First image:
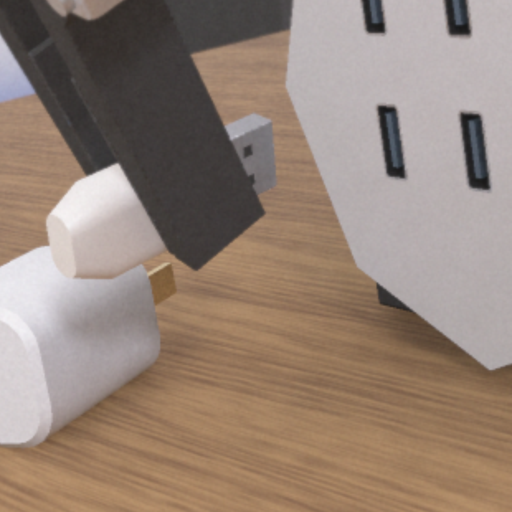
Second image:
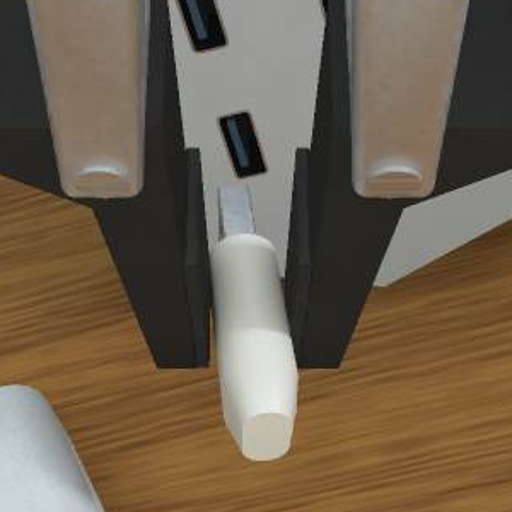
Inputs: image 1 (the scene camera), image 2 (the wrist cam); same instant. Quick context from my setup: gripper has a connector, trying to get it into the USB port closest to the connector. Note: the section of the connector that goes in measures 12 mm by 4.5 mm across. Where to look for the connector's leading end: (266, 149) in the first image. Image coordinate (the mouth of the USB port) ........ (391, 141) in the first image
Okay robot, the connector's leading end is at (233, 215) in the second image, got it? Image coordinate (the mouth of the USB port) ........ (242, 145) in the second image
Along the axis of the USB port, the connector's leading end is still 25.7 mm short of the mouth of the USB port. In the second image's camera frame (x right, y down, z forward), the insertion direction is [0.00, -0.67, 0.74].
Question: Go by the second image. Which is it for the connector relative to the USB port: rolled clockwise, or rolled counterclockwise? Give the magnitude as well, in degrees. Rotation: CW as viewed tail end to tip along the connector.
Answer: clockwise, 15°
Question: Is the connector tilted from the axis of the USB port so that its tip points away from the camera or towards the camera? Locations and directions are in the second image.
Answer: towards
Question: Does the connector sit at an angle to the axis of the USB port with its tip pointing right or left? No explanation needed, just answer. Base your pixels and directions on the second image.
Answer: left
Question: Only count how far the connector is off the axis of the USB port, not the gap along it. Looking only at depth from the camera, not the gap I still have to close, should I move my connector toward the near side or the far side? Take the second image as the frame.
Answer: Toward the far side.
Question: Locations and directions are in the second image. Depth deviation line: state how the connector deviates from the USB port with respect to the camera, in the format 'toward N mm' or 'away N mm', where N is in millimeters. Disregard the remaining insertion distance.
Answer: toward 4.7 mm
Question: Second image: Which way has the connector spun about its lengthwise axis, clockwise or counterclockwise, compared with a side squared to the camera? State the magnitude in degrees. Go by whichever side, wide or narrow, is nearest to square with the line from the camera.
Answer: clockwise, 6°
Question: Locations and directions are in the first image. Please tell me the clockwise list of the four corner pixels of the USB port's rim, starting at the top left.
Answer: (377, 105), (396, 106), (406, 178), (387, 176)
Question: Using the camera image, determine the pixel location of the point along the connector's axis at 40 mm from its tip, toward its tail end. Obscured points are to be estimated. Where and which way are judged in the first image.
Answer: (61, 246)
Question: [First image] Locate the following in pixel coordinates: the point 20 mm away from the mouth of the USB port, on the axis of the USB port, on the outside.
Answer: (299, 170)
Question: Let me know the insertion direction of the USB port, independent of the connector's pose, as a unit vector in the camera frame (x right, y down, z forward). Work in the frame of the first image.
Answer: [0.74, -0.25, 0.62]
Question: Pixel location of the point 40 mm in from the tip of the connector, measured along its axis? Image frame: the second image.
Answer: (266, 436)
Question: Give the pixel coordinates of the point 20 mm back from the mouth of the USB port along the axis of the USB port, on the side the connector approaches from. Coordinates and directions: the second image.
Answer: (242, 216)
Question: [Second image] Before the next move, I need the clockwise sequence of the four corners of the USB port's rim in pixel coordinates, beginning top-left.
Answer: (217, 118), (248, 111), (266, 171), (238, 178)
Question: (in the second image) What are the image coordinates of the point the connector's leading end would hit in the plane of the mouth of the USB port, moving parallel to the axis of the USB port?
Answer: (234, 122)
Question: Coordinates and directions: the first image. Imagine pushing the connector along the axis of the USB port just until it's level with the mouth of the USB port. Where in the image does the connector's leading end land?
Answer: (387, 113)
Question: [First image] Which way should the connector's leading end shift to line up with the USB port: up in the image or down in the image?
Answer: down
